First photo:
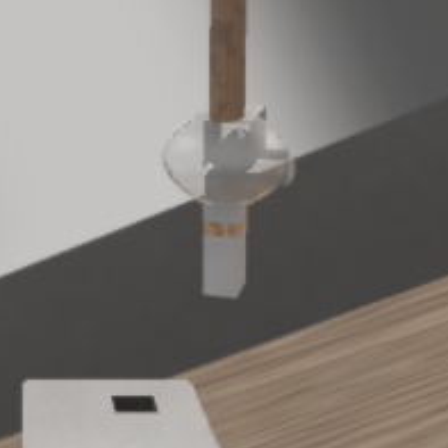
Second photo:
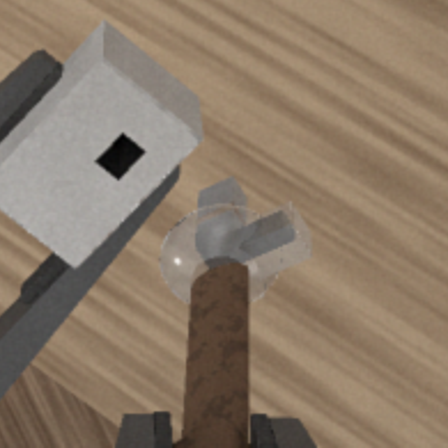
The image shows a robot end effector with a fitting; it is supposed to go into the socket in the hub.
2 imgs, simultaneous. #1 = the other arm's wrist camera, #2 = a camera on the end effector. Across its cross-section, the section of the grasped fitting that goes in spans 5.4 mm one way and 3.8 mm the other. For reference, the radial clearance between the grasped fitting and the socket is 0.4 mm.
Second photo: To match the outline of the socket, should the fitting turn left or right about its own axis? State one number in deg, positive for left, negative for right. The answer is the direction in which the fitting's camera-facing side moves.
18
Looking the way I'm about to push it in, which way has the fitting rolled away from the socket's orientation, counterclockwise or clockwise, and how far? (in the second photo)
Clockwise, 18°.
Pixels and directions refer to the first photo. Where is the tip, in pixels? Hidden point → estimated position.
x=224, y=289
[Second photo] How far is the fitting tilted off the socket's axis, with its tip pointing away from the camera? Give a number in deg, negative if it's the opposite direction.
-5
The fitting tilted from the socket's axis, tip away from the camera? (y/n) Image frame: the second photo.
No
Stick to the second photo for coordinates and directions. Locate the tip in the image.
x=222, y=193
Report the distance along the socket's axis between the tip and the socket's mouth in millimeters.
10 mm
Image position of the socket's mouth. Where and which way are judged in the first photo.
x=134, y=403
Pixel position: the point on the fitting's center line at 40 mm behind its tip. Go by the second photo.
x=216, y=386
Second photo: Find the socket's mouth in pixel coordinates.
x=120, y=156
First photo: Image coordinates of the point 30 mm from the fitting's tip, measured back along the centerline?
x=228, y=26
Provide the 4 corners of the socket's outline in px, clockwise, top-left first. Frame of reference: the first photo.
x=111, y=395, x=153, y=395, x=158, y=412, x=114, y=412
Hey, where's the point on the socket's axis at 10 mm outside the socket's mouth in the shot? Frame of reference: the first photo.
x=134, y=310
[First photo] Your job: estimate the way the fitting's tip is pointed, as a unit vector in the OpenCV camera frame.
[0.00, 0.99, 0.11]
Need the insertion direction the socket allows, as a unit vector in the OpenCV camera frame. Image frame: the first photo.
[0.00, 1.00, -0.01]
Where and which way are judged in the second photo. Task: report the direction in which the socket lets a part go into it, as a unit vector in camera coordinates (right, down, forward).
[0.04, -0.26, 0.97]
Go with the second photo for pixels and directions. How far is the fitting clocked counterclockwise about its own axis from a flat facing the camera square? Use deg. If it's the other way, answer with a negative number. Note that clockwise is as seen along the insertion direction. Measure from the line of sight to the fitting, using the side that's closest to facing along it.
31
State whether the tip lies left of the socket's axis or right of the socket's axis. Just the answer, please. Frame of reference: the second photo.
Right
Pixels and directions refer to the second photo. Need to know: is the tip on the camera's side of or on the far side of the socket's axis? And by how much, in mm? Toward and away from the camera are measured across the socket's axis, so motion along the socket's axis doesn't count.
Far side, 1 mm
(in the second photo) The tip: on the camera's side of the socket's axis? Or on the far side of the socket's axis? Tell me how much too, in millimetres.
Far side, 1 mm
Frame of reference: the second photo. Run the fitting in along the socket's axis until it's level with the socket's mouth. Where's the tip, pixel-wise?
x=218, y=160
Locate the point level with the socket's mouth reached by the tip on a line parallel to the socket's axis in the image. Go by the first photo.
x=224, y=381
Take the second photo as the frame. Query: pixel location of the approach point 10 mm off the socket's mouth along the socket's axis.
x=120, y=188
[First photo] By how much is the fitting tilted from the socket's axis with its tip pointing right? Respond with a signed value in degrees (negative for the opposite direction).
-1
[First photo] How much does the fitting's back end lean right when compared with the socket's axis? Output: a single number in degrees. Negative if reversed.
1
